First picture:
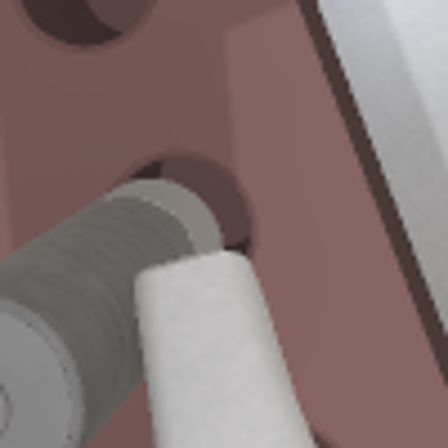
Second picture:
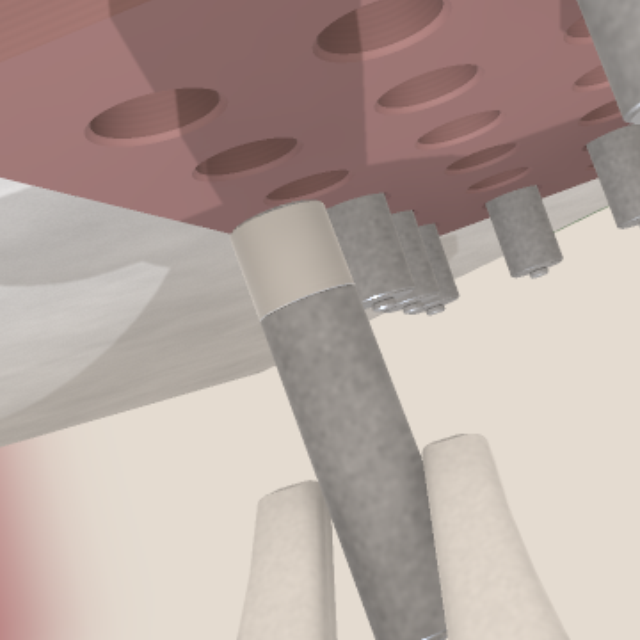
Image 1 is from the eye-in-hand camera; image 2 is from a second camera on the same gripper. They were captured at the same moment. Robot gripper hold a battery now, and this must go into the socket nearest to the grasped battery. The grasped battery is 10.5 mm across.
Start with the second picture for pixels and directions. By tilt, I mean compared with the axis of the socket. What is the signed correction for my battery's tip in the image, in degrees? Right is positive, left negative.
3.2°
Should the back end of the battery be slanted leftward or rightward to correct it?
It should be slanted leftward.
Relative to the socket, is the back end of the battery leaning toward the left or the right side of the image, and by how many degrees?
Toward the right side, 3.2 degrees
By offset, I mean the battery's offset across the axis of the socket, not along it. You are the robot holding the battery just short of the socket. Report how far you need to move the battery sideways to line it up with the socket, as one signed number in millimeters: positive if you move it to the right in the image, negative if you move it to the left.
-1 mm
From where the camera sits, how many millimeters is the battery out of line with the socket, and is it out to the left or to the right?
1 mm, to the right
